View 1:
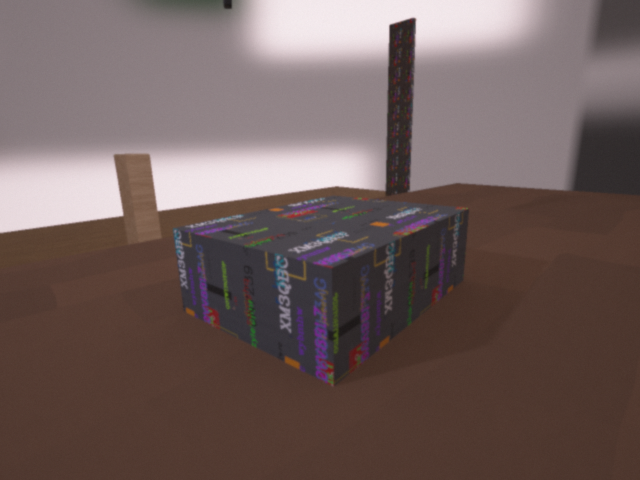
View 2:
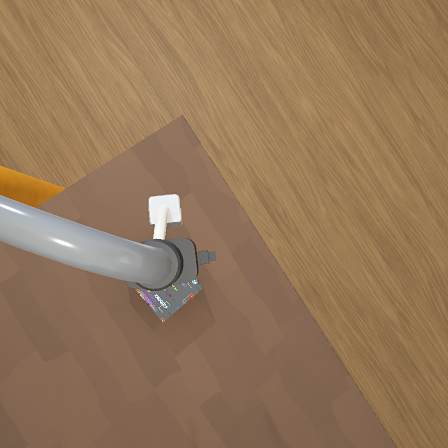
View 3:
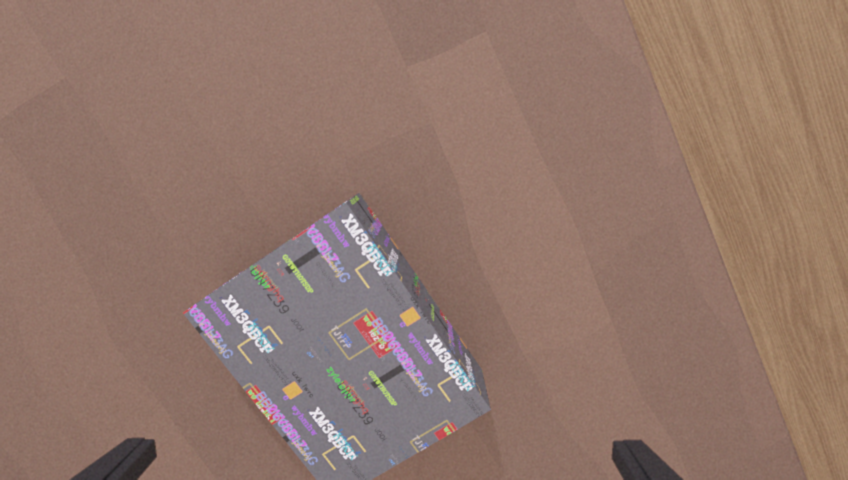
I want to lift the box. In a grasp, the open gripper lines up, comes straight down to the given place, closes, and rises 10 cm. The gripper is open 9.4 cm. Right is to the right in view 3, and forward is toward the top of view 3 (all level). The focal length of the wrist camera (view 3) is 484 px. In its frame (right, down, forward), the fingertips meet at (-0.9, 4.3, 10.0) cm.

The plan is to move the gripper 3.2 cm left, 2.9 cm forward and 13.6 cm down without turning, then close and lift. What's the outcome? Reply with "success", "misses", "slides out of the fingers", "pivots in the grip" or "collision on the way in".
slides out of the fingers
